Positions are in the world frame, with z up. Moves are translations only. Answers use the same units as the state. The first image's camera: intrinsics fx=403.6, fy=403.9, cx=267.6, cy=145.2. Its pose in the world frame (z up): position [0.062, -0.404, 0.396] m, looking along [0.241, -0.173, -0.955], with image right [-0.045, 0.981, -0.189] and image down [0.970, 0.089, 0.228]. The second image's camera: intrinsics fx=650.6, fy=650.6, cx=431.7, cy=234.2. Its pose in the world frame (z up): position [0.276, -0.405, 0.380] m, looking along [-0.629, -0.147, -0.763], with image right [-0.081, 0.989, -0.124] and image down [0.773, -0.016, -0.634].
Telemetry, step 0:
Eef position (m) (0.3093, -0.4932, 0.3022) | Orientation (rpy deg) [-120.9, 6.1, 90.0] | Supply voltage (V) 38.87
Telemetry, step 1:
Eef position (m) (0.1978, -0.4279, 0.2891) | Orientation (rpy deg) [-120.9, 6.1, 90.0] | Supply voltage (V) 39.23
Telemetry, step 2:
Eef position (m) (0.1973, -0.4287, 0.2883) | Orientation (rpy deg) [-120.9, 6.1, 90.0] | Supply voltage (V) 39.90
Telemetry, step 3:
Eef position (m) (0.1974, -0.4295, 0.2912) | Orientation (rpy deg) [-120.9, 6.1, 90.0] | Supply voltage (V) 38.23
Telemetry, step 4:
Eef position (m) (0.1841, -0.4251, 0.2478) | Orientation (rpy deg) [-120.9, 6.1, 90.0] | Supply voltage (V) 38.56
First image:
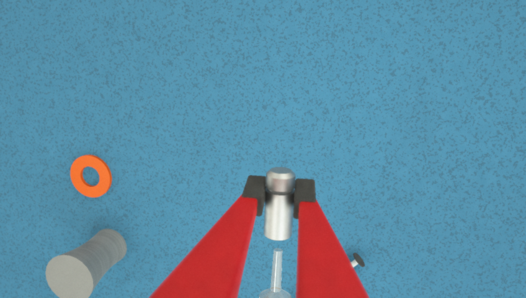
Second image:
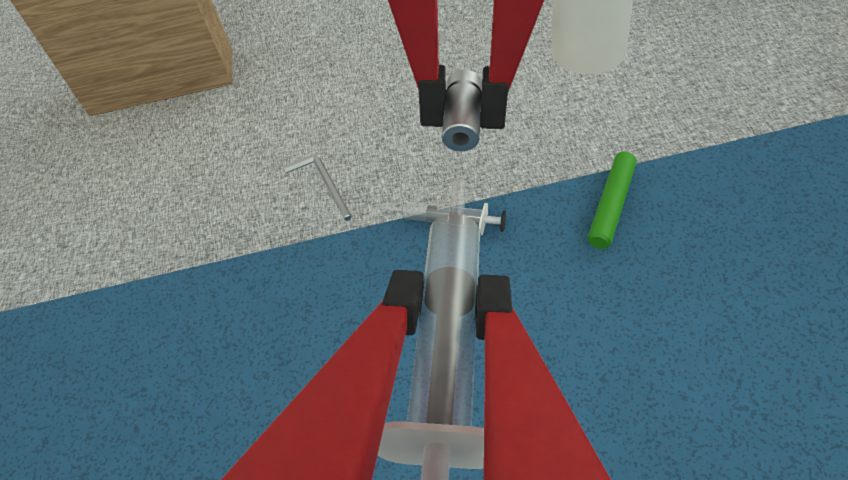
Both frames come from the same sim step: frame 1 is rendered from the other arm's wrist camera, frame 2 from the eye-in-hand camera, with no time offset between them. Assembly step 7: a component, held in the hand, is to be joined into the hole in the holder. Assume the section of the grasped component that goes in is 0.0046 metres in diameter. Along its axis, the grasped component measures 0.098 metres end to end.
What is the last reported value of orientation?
[-120.9, 6.1, 90.0]
